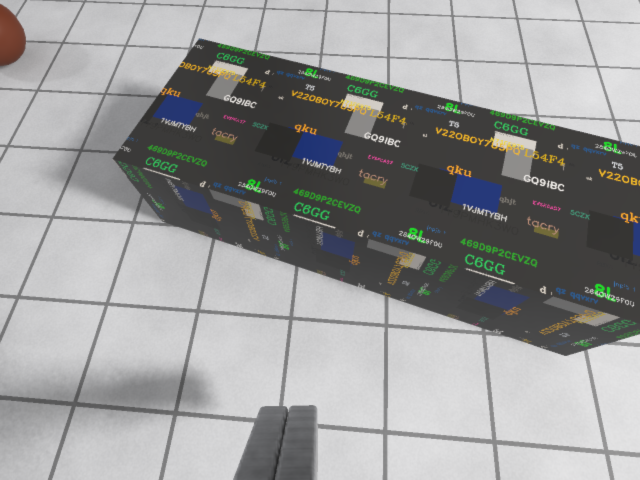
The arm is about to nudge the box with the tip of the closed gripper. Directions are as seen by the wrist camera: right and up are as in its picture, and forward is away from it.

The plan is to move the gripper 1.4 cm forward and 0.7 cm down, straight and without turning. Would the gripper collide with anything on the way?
No

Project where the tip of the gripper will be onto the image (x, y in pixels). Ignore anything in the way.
(293, 425)

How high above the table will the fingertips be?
1.7 cm

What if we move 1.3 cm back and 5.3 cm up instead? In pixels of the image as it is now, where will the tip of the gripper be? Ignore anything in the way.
(284, 228)

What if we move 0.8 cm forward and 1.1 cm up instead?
(291, 374)

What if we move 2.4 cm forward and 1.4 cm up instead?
(295, 348)

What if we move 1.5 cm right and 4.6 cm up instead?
(345, 257)

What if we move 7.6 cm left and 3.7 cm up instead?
(8, 288)

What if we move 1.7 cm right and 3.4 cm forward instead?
(345, 380)

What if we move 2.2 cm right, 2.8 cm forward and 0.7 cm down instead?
(358, 408)
